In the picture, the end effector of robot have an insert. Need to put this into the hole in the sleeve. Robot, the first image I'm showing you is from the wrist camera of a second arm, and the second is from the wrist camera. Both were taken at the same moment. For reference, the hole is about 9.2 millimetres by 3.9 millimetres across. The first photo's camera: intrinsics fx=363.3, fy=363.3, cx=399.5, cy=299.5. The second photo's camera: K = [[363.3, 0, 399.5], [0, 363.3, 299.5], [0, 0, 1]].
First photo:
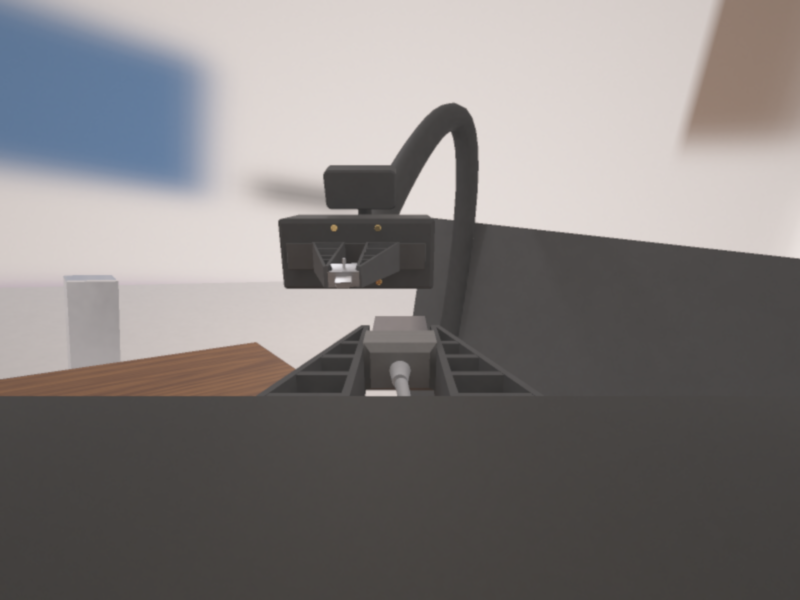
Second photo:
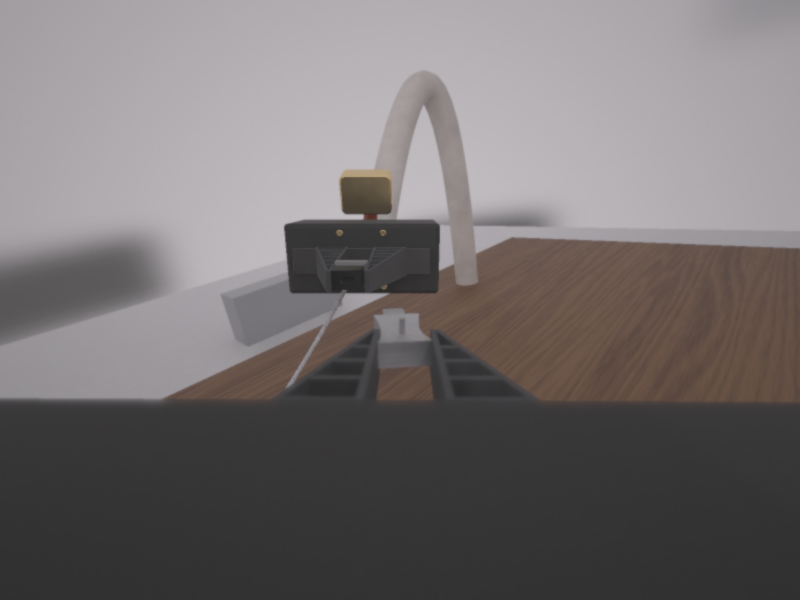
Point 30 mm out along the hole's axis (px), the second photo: (337, 293)
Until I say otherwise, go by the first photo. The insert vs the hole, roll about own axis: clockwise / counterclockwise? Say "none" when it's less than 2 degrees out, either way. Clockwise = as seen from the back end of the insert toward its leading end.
none
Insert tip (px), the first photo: (343, 285)
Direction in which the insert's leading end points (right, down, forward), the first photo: [0.13, 0.26, -0.96]
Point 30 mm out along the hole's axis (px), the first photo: (399, 306)
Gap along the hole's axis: 63.1 mm
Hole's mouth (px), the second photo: (346, 280)
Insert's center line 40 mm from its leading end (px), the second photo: (405, 354)
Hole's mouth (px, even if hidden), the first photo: (399, 331)
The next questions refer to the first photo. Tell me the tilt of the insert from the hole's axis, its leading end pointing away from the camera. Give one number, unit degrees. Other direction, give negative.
-3
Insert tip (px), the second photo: (392, 312)
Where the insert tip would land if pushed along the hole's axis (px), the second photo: (396, 278)
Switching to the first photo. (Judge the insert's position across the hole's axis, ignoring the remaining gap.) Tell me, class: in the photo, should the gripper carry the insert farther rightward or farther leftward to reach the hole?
It should carry it farther rightward.
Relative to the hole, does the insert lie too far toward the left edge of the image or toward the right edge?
It lies too far toward the left edge.
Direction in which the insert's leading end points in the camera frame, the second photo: [-0.11, -0.29, 0.95]
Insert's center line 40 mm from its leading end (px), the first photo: (344, 270)
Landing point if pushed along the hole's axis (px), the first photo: (315, 329)
